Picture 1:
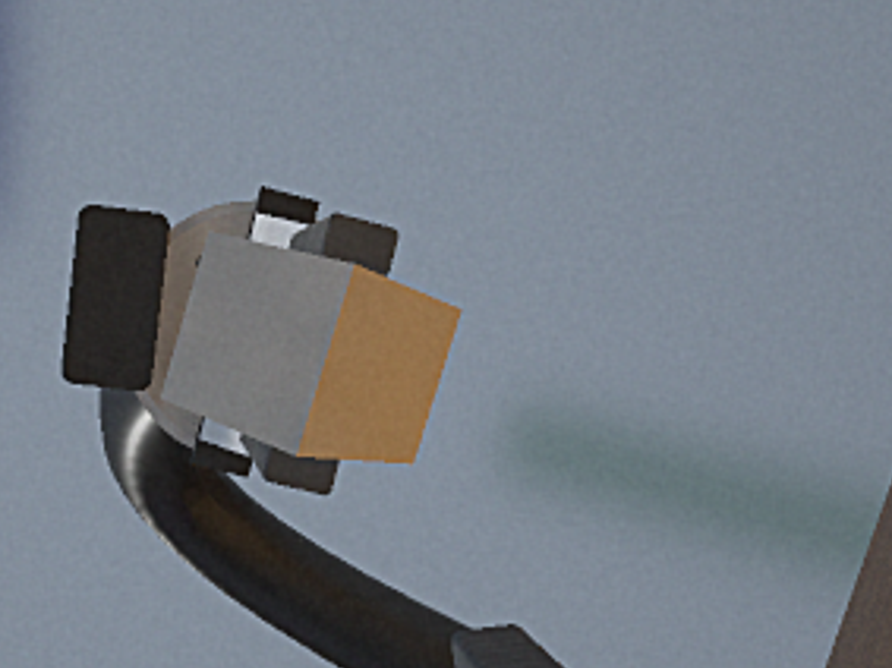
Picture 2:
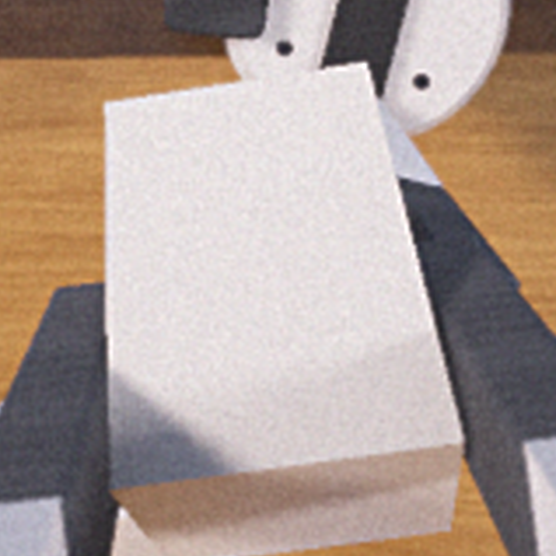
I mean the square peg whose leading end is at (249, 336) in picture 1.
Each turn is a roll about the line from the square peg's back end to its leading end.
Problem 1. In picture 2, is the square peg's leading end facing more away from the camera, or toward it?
away

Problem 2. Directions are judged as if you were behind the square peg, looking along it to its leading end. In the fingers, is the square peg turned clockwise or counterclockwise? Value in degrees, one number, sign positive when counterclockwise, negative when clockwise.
3
